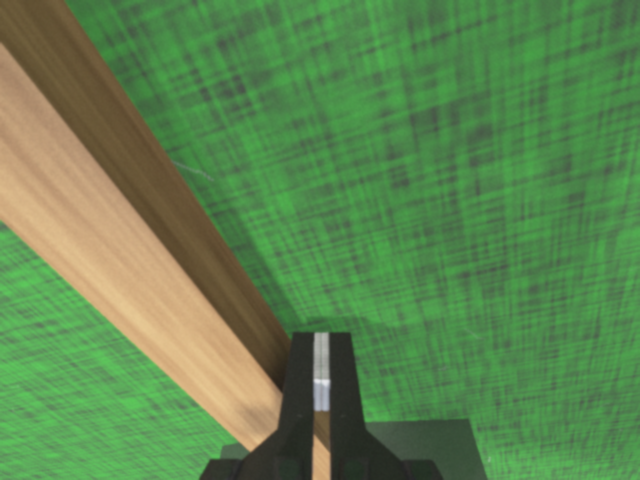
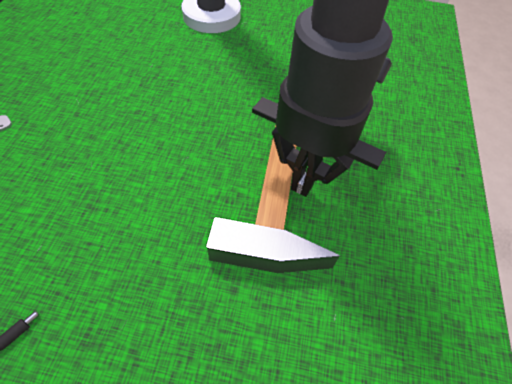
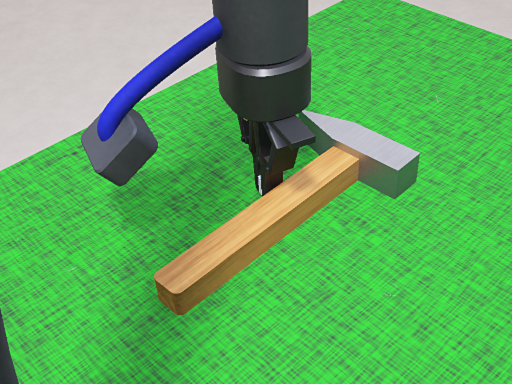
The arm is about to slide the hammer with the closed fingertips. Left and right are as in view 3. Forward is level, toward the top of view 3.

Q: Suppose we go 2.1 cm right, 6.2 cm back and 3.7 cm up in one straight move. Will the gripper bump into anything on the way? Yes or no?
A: Yes
